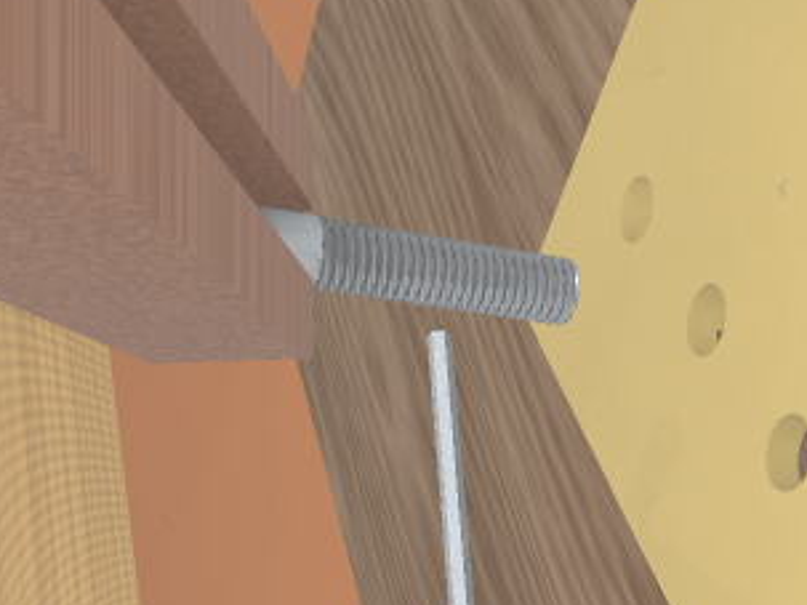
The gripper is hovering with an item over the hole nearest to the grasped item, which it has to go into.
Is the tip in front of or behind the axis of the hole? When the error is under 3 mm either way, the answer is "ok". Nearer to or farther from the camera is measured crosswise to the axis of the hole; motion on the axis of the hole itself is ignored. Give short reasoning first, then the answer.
Tip at [565, 292], hole at [705, 320]
Gap along the axis ≈ 16.3 mm
Pushed straight in, it lands at [715, 316]
Its miss has a component of 9.1 px toward the viewer
Scale that way ≈ 5.59 px/mm
Offset = 9.1 / 5.59 = 1.6 mm
So: ok
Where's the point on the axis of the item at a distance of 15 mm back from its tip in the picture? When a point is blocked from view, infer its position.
[409, 267]
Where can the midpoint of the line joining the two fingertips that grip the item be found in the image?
[238, 253]
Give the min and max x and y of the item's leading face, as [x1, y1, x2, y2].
[550, 259, 580, 325]
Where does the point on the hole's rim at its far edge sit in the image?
[687, 317]
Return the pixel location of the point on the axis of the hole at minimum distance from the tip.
[556, 297]
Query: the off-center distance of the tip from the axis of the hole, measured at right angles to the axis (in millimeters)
1.7 mm
